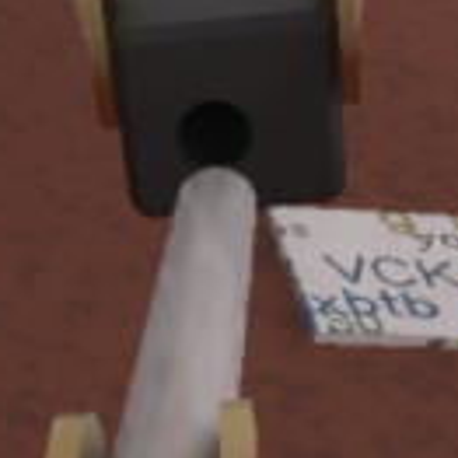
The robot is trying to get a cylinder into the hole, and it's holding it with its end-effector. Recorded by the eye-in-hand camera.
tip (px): (216, 205)
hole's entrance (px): (214, 135)
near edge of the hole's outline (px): (213, 99)
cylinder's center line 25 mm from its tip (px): (203, 280)
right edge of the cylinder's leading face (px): (256, 204)
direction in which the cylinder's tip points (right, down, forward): [0.09, -0.29, 0.95]
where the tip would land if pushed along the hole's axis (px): (214, 145)
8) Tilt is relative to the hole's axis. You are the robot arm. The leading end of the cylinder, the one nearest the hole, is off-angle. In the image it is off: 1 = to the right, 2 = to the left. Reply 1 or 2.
1
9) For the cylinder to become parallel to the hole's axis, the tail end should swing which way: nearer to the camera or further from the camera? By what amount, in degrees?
7.0° further
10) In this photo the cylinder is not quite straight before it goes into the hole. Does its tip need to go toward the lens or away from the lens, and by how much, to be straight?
Toward the lens, 7.0°
